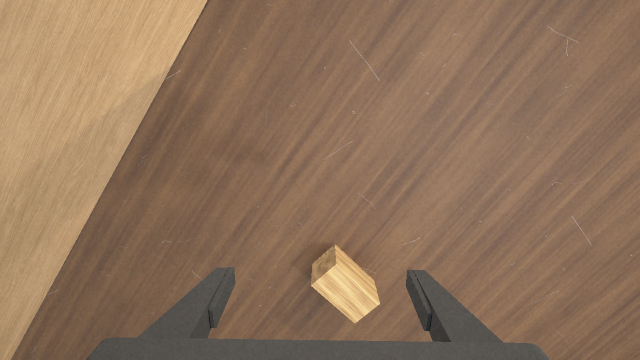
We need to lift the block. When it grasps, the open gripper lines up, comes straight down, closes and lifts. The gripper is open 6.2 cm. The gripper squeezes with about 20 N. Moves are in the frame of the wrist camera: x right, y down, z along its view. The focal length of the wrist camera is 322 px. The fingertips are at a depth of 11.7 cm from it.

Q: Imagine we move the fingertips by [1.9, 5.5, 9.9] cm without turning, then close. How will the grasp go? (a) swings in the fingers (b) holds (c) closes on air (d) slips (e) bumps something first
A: c

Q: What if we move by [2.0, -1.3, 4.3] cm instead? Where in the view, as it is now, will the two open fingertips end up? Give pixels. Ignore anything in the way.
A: [298, 222] and [423, 224]

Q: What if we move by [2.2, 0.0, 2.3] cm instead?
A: [299, 259] and [442, 261]
